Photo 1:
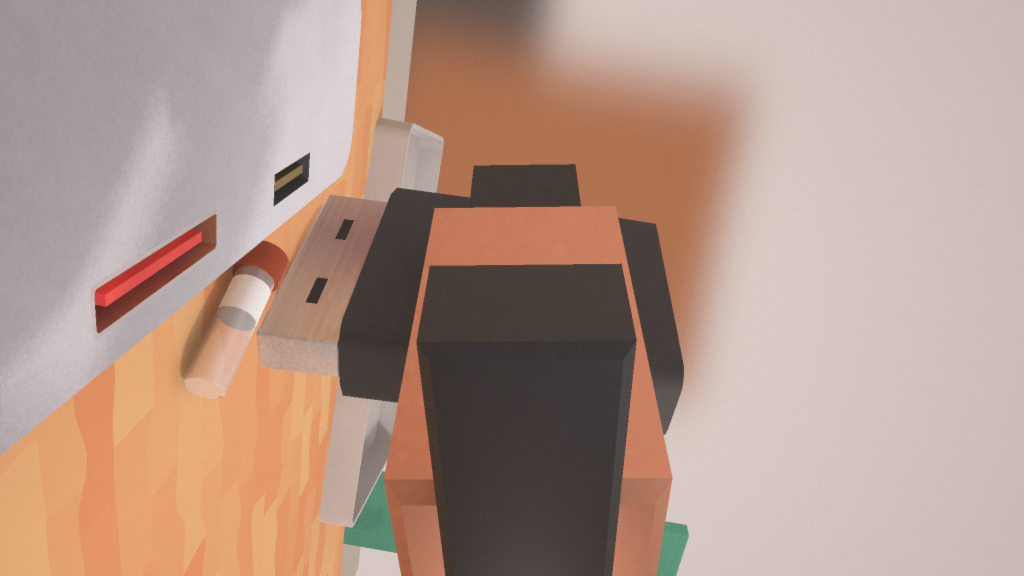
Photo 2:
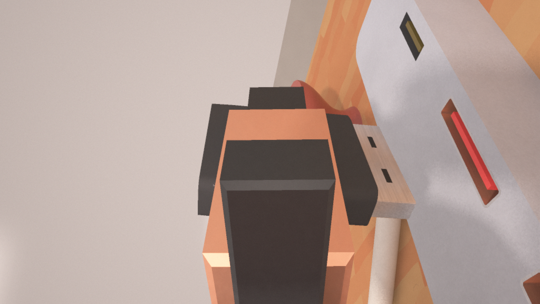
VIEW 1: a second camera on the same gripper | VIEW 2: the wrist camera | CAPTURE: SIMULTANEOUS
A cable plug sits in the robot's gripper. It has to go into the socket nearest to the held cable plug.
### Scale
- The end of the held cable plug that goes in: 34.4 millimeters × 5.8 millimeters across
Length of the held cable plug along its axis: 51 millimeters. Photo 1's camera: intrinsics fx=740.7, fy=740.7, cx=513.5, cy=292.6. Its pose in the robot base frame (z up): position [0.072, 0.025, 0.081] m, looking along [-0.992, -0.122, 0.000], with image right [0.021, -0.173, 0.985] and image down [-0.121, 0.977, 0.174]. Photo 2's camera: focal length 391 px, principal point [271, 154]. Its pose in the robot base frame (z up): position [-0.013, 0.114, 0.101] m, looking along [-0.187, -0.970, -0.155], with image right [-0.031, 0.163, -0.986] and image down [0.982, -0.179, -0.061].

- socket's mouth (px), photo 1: [164, 265]
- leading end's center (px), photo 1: [298, 270]
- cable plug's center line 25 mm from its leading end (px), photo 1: [476, 294]
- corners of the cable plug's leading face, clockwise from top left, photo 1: [329, 193], [330, 224], [259, 368], [255, 332]
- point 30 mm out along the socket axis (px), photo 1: [364, 300]
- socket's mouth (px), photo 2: [466, 147]
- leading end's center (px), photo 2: [392, 167]
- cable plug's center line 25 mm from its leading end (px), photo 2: [303, 160]
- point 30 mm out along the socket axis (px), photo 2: [365, 140]
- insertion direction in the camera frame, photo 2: [0.99, 0.06, 0.15]
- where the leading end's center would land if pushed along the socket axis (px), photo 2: [463, 171]
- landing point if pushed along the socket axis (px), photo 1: [146, 243]
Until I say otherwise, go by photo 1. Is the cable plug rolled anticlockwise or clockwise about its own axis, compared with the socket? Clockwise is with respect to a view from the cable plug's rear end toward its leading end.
anticlockwise
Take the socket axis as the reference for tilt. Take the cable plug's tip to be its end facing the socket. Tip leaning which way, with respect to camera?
Toward the camera.
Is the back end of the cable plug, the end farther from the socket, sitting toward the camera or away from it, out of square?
Away from it
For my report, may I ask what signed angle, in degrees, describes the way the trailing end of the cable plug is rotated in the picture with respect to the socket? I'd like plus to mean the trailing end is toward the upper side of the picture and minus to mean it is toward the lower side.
+3°
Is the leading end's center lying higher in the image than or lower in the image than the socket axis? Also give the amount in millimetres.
2.6 mm higher
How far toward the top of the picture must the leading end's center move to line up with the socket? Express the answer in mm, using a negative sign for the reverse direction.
-2.6
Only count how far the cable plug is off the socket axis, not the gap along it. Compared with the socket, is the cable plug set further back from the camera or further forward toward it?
Further forward
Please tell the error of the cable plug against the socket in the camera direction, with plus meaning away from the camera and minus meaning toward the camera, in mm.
-6.4 mm
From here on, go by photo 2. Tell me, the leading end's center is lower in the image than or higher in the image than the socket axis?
lower
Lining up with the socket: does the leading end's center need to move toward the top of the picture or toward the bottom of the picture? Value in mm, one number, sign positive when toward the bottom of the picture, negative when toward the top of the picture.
-6.9
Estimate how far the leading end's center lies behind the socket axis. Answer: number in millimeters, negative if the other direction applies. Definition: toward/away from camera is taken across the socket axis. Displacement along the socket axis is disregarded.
0.6
